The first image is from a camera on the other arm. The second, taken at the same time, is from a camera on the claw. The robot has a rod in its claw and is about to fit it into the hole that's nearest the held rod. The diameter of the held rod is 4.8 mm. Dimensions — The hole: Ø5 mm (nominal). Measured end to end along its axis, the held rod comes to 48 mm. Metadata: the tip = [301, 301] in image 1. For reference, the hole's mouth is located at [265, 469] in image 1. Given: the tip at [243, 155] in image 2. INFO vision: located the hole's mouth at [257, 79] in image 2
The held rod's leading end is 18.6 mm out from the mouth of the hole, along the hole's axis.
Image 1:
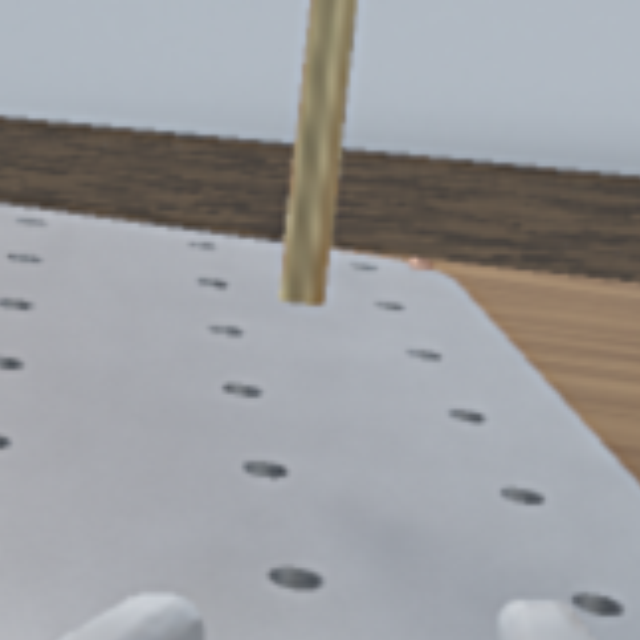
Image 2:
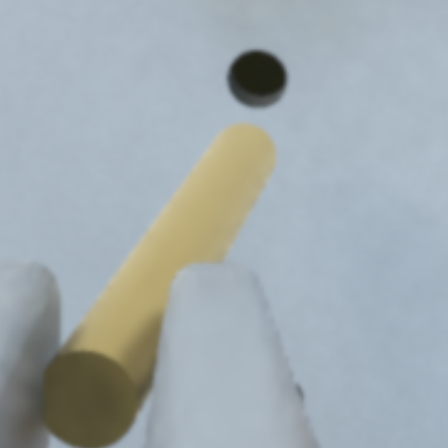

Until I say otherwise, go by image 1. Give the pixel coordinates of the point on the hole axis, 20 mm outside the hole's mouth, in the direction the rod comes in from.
[295, 286]
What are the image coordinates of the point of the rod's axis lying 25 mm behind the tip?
[328, 56]
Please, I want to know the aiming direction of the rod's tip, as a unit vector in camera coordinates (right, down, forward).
[-0.12, 0.98, 0.14]
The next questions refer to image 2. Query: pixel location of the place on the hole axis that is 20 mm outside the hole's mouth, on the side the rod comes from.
[230, 156]
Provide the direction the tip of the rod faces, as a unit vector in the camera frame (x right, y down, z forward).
[0.15, -0.12, 0.98]
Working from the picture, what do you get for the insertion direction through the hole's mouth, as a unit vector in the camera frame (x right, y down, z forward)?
[0.10, -0.21, 0.97]
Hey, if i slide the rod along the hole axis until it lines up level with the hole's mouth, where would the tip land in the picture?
[267, 83]
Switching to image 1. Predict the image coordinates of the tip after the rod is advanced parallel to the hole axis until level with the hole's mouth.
[273, 471]
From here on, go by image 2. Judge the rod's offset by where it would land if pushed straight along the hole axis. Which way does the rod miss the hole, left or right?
right
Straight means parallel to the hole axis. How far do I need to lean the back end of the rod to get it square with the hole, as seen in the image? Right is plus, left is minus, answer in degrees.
4°
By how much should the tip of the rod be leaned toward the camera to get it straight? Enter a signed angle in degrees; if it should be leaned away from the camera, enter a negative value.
4°
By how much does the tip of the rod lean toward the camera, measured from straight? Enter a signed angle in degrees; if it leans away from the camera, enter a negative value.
-4°
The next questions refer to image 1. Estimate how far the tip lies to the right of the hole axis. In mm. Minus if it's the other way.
0.9
